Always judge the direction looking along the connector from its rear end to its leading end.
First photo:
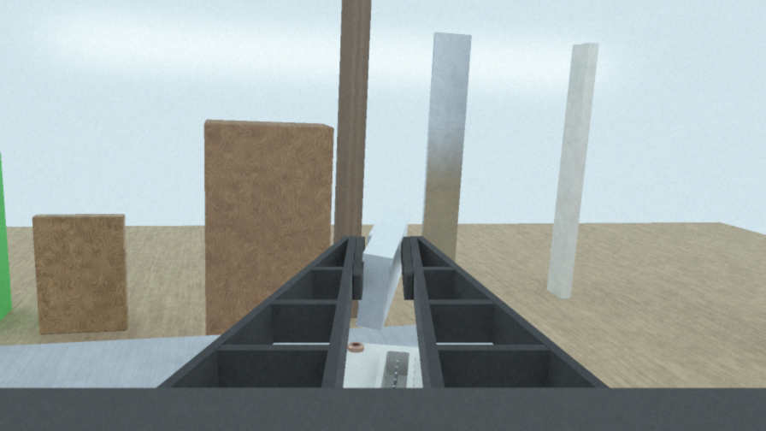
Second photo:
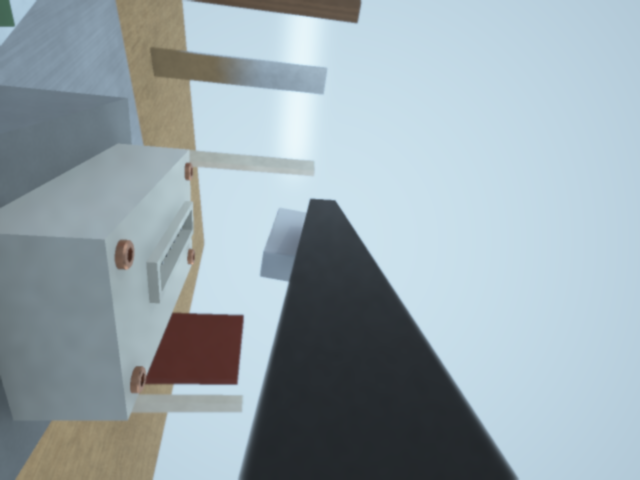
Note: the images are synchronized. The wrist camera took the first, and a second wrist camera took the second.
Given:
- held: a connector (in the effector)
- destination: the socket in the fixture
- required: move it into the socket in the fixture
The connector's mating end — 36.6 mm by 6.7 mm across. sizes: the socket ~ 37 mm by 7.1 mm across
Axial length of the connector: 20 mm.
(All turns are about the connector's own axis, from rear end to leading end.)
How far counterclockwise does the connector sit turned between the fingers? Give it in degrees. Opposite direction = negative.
-9
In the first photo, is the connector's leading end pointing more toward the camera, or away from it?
Away
